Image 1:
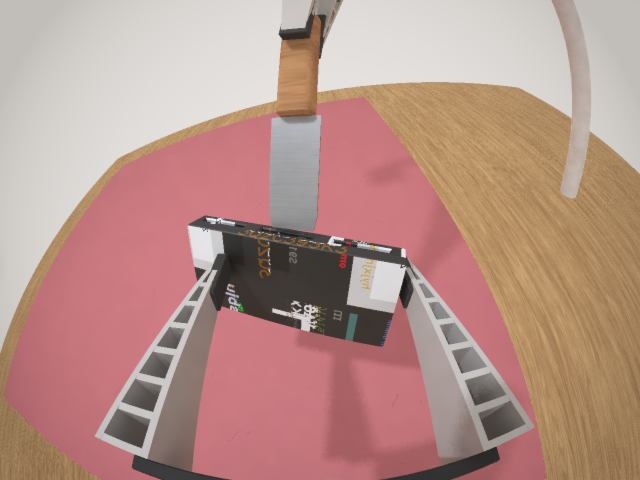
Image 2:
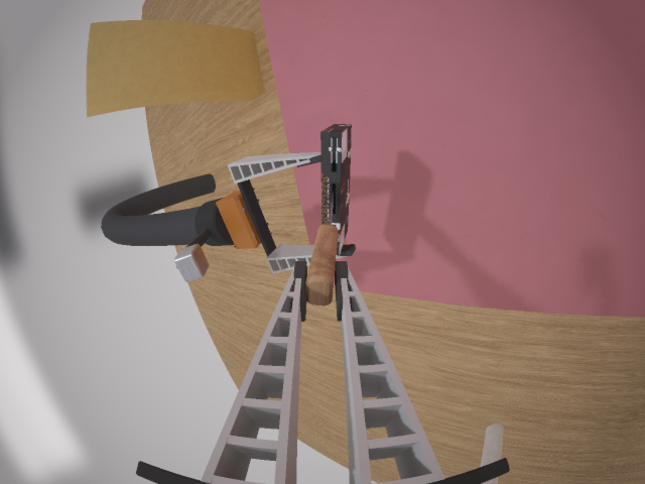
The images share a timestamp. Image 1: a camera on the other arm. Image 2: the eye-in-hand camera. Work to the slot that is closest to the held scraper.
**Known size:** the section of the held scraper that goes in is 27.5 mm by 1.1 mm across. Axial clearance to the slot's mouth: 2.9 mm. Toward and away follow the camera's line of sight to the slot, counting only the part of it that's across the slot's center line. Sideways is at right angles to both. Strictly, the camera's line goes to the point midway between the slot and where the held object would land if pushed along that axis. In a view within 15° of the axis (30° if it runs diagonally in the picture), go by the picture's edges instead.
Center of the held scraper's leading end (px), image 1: [292, 229]
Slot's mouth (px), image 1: [286, 232]
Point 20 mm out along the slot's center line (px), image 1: [286, 197]
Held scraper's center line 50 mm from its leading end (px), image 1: [295, 134]
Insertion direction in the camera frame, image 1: [-0.06, 0.90, 0.42]
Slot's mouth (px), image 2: [333, 199]
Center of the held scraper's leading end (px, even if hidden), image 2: [332, 204]
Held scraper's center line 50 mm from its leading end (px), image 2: [328, 229]
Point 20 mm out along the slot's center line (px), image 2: [328, 209]
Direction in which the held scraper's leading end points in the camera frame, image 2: [0.09, -0.50, 0.86]
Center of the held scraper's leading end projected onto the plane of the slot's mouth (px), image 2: [333, 203]
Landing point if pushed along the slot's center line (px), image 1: [292, 234]
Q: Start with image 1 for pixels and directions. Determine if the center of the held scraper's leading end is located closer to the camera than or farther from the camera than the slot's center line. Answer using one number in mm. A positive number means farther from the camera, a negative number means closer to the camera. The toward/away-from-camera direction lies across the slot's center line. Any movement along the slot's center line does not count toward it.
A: -1.5
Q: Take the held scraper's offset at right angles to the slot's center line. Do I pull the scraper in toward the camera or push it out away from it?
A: Push it out away from the camera, 1.5 mm.
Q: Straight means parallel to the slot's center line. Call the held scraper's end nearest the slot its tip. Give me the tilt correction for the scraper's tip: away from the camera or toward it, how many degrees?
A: Away from the camera, 9.5°
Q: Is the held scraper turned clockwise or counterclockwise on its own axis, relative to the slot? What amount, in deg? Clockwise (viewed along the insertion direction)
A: Clockwise, 2.5°
